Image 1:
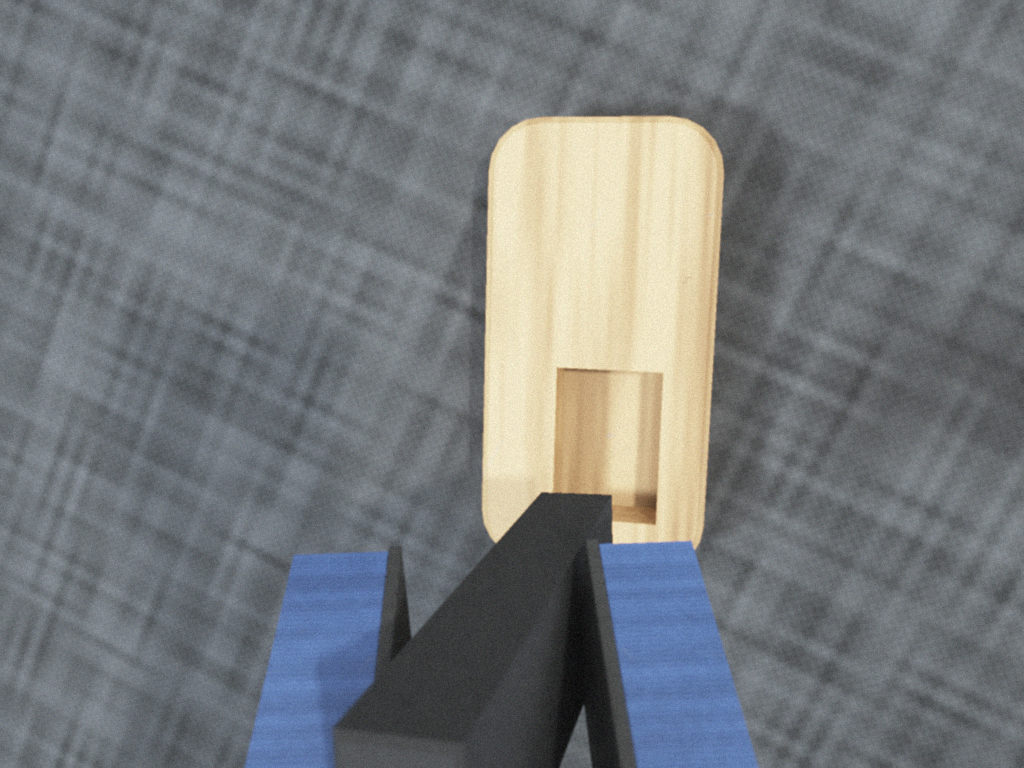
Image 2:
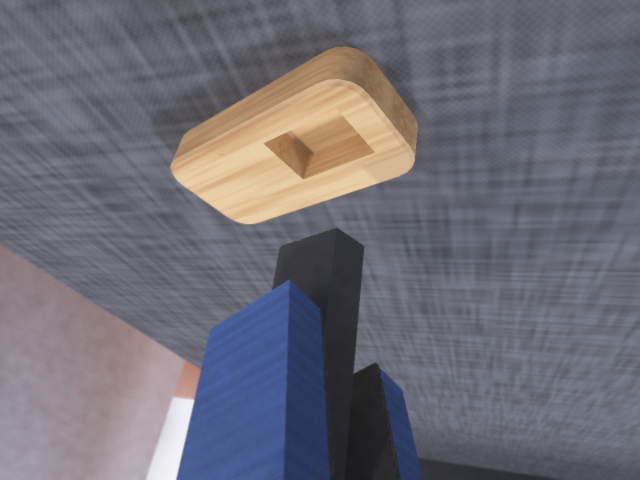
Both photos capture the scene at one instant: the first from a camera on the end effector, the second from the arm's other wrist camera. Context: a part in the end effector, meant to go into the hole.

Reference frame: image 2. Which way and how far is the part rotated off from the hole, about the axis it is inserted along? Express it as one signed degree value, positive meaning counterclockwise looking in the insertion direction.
+3.4°
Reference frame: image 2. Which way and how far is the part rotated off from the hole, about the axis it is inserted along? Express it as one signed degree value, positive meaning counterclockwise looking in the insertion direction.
+3.4°
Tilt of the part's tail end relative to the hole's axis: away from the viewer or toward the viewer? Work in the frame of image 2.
away
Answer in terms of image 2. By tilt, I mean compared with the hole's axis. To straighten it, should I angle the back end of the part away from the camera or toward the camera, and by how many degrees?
Toward the camera, 2.7 degrees
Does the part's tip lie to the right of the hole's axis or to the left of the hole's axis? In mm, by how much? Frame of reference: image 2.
5.5 mm right
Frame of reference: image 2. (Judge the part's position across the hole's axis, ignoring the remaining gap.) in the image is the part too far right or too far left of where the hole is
too far right
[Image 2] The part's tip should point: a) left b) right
b
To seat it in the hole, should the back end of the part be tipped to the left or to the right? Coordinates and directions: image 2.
left
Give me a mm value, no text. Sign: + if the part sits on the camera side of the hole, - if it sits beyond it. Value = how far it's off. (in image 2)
5.1
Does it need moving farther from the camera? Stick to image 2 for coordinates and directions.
Yes.
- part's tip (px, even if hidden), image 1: (578, 556)
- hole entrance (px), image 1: (606, 446)
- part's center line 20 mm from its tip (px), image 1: (541, 619)
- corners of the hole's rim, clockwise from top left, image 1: (556, 367), (663, 372), (656, 525), (551, 516)
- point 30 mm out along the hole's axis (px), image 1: (584, 497)
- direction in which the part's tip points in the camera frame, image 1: [0.27, -0.14, 0.95]
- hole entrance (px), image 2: (318, 147)
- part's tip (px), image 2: (321, 244)
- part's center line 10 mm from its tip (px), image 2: (315, 287)
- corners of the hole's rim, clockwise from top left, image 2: (263, 143), (336, 108), (375, 152), (303, 179)
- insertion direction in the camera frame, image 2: [0.17, -0.85, 0.51]
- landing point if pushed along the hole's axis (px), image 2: (342, 139)
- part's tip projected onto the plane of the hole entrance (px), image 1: (602, 491)
